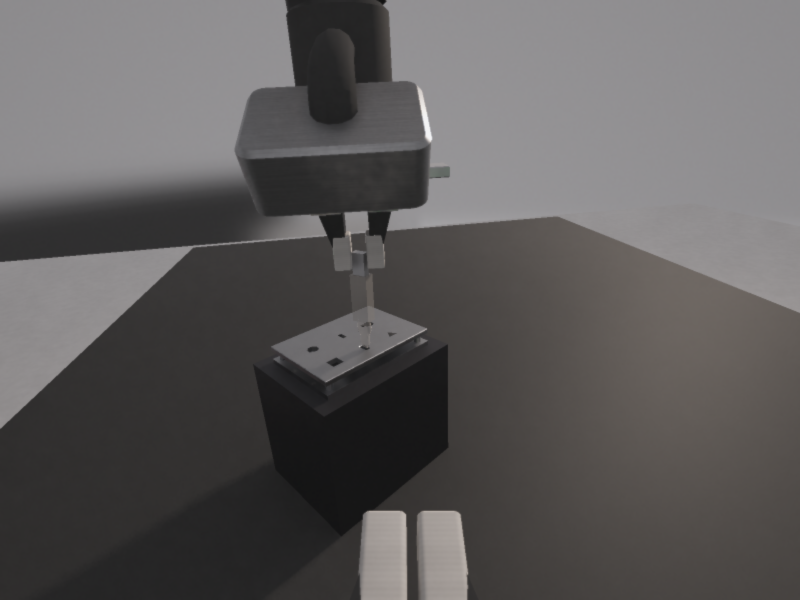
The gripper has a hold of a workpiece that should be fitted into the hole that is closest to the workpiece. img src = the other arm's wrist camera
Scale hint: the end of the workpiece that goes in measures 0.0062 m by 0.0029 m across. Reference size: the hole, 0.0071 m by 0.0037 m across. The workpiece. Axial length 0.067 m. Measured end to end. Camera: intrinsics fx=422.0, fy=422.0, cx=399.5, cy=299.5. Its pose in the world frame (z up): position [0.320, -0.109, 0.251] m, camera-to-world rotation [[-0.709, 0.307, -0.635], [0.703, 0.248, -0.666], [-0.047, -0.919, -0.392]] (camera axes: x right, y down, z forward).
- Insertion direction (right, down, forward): [0.05, 0.92, 0.39]

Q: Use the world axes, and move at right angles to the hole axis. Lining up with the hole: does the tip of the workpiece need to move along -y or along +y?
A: -y

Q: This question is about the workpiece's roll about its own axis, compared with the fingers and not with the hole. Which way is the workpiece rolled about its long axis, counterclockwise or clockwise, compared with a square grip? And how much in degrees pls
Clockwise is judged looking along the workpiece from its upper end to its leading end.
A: Unclear from this view: probably between 53.0° clockwise and 2.0° clockwise. A closer look or another angle would help.
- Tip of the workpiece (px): [365, 347]

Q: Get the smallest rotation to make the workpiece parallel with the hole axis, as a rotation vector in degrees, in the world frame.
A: [2, 0, 0]

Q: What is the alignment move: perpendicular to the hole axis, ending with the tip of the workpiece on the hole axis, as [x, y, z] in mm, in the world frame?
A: [-0.3, -1.7, 0.0]
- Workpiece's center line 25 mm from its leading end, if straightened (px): [362, 313]

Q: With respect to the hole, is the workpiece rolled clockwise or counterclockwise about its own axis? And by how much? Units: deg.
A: Can't tell exactly from this view: probably between 1.0° clockwise and 50.0° counterclockwise. A closer look or another angle would help.

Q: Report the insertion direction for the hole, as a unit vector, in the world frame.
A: [0.00, 0.00, -1.00]

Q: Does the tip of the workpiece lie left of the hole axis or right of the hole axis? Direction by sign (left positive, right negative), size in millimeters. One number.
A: -0.8

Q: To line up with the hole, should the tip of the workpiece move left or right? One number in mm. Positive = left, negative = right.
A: +0.8

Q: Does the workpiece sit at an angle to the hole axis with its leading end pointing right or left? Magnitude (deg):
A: 1.1° left
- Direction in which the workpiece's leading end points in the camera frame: [0.02, 0.91, 0.41]
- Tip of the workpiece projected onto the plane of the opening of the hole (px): [365, 348]
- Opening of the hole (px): [364, 347]
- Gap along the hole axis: 1.0 mm

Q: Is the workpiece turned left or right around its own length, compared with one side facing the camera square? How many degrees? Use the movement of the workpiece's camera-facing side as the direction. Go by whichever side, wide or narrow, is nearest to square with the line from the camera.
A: Unclear from this view: probably between 55.0° left and 5.0° left. A closer look or another angle would help.
